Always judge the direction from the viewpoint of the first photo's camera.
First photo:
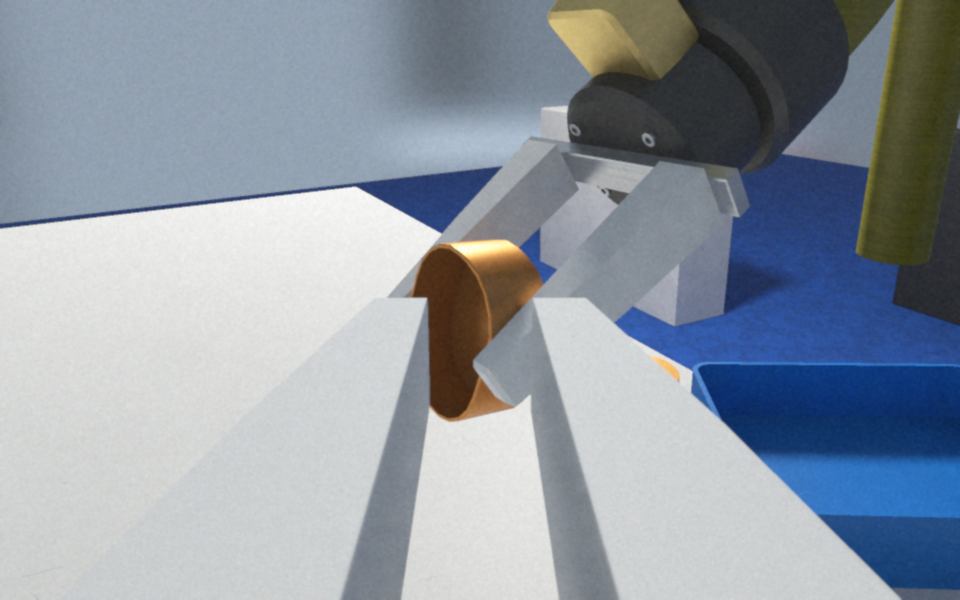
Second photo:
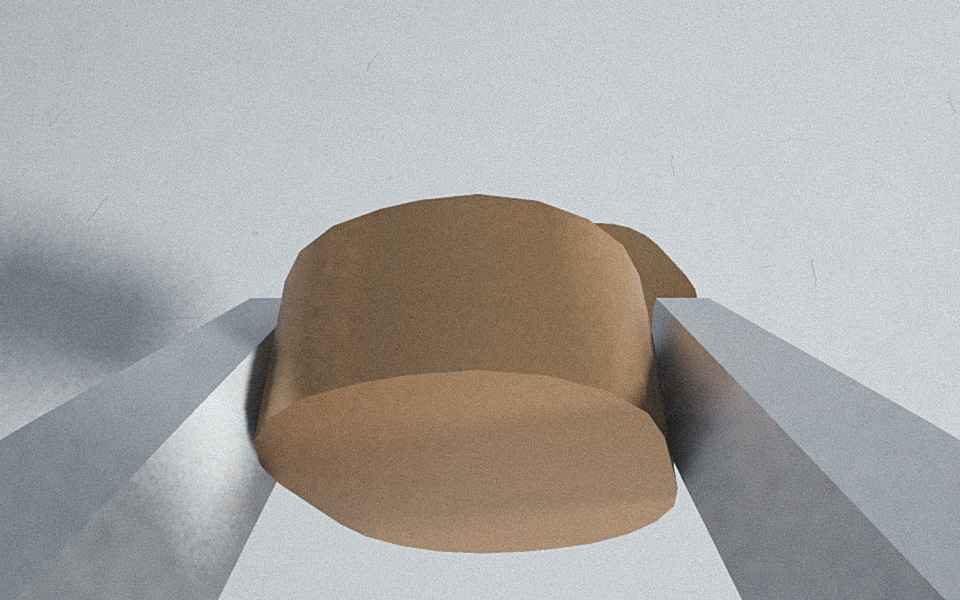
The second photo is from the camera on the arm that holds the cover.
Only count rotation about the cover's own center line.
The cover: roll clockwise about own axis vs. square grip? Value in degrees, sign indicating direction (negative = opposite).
18
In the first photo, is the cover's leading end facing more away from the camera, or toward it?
Toward
